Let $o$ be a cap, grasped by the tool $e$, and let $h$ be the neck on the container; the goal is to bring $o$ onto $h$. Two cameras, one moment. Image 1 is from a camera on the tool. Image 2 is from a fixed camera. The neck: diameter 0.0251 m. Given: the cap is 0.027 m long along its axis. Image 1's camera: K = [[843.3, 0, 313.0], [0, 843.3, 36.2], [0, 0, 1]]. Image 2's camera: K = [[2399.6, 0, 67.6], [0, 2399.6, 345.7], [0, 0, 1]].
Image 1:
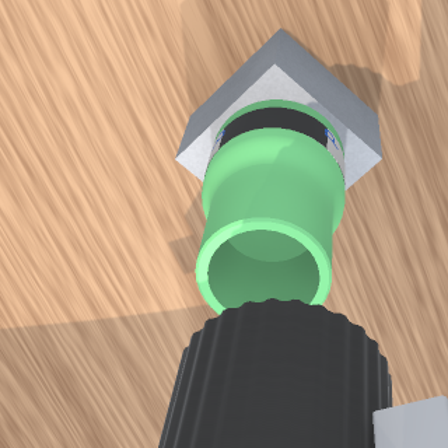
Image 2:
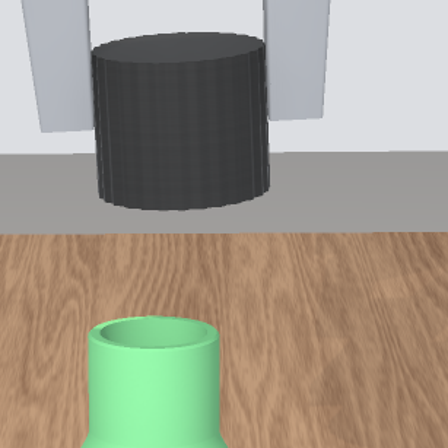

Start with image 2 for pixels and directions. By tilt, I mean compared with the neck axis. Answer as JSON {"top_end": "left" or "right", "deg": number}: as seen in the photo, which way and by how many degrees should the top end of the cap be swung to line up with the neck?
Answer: {"top_end": "right", "deg": 2.4}
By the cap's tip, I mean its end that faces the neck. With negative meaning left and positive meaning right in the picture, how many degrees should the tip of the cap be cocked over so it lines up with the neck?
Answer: -2.4°
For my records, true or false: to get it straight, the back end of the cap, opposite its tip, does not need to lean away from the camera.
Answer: False
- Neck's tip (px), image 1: [263, 277]
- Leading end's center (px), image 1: [284, 381]
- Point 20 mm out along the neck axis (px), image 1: [253, 356]
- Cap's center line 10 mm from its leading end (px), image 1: [278, 437]
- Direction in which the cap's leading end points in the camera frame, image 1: [0.05, -0.41, 0.91]
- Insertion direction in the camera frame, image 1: [0.02, -0.37, 0.93]
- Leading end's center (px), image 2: [184, 190]
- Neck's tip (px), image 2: [153, 332]
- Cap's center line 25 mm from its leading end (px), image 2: [178, 58]
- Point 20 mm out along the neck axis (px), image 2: [152, 229]
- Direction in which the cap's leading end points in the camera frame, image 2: [0.06, 0.96, 0.29]
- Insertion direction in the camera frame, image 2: [0.01, 0.96, 0.26]
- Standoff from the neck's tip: 27.5 mm
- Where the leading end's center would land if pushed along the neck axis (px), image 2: [184, 331]
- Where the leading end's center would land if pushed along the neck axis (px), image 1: [293, 268]
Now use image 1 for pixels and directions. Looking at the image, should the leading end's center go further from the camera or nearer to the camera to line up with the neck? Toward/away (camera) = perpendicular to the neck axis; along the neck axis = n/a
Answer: Further
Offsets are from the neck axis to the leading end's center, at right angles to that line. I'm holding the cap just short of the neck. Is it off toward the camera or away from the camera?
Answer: It's off toward the camera.
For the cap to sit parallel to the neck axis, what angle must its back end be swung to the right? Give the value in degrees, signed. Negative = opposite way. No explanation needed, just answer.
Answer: +1.4
